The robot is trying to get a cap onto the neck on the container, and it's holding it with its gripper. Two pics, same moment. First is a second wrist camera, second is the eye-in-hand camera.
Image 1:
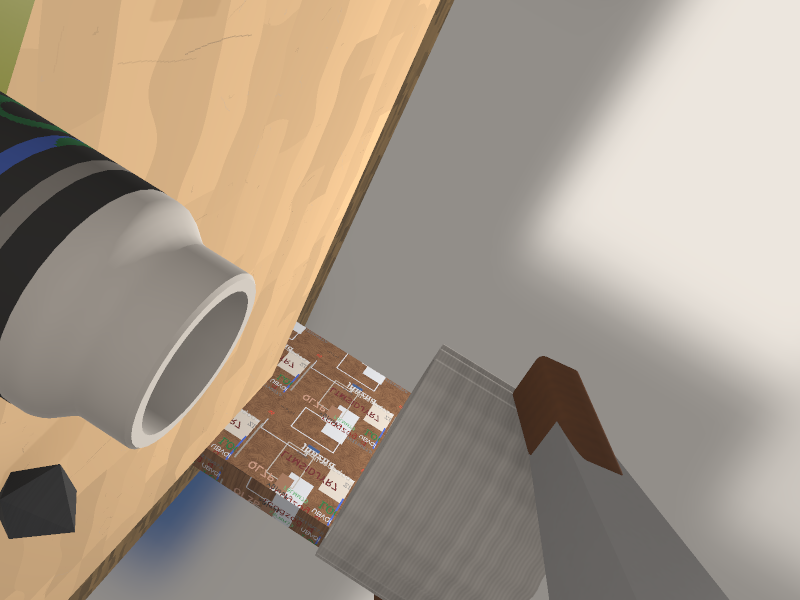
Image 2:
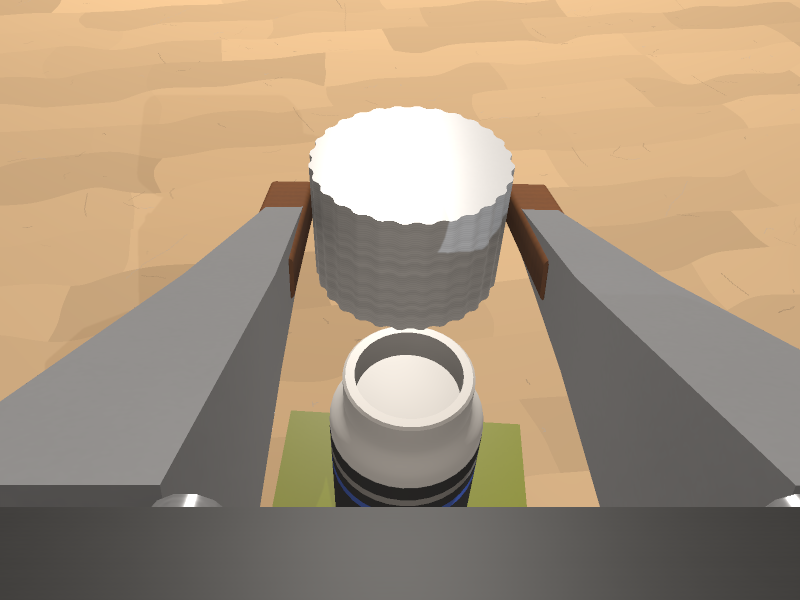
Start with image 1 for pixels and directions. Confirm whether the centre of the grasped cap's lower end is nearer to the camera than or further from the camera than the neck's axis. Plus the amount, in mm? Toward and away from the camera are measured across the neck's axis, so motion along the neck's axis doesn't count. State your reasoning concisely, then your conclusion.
Image 1: leading end at (381, 445), neck at (198, 362)
Image 2: leading end at (406, 263), neck at (409, 373)
Let g be the gap along the axis, d the offset away from image 1's camera, and s the offset downward in image 1
s ≈ -4.4 mm
In image 1 it looks 31.9 mm out along the axis: 0.97 g + 0.26 d + 0.01 s = 31.9
In image 2 it looks -2.2 mm across the axis (right is positive): 0.51 d + 0.86 s = -2.2
Solving: g = 32.1 mm, d = 3.1 mm
Final answer: Further, 3.1 mm
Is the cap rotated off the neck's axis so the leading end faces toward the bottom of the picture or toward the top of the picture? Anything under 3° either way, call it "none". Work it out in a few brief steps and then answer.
Leading end at (381, 445)
20 mm back along its center line: (485, 512)
If it were straight, that would be at (485, 512)
The difference has a component of 0.0 px toward the bottom of the picture
At about 6.29 px/mm, that's 0.0 / 6.29 = 0.0 mm
Its back end leans asin(0.0 / 20) = 0° that way
Final answer: none
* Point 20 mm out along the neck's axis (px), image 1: (302, 428)
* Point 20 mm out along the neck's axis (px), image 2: (412, 318)
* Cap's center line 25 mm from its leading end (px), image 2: (411, 168)
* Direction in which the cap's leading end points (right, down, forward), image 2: [-0.02, 0.70, 0.71]
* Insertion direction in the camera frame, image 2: [-0.02, 0.70, 0.71]
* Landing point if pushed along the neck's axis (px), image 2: (401, 357)
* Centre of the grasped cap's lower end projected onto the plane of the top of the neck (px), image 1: (218, 342)
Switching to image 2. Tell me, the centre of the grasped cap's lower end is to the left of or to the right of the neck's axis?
Left
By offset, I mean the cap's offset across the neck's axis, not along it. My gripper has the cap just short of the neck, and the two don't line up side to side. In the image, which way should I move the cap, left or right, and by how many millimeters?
Right, 2.2 mm
